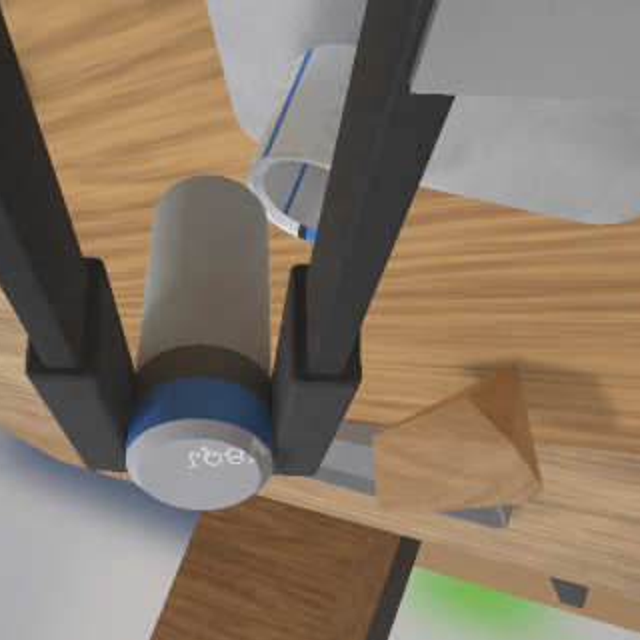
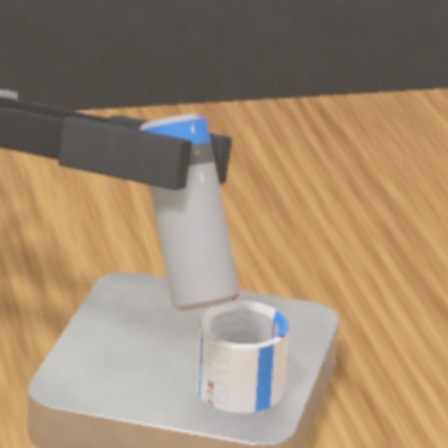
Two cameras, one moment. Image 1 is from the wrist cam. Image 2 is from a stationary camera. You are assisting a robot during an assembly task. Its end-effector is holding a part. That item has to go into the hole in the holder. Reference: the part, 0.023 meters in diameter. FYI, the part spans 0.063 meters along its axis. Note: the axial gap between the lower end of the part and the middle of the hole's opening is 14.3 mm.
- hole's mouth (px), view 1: (312, 205)
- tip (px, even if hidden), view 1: (211, 220)
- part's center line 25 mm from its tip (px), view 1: (207, 306)
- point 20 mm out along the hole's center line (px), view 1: (279, 287)
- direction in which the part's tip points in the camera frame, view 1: [0.00, -0.82, 0.57]
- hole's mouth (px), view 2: (243, 323)
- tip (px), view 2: (207, 305)
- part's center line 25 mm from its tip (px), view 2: (193, 231)
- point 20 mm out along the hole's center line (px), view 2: (246, 272)
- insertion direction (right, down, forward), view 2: [-0.06, 0.87, 0.48]
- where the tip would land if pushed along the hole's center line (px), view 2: (205, 342)
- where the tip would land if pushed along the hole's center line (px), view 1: (236, 160)
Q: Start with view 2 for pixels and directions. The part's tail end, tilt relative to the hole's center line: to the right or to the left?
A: left
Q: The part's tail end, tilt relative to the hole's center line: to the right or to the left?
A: left
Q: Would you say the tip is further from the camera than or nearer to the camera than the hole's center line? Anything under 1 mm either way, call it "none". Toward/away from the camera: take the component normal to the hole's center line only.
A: nearer
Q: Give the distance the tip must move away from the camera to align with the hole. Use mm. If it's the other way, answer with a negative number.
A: 13.2
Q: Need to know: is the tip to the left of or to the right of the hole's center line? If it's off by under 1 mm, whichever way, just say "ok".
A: left
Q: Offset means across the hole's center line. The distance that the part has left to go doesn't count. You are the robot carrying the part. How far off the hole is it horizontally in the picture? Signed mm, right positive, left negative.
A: -12.6 mm
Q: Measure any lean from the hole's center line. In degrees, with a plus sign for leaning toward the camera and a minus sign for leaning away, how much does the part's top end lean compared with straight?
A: -28°
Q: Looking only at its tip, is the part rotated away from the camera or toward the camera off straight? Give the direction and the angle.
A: Toward the camera, 28°
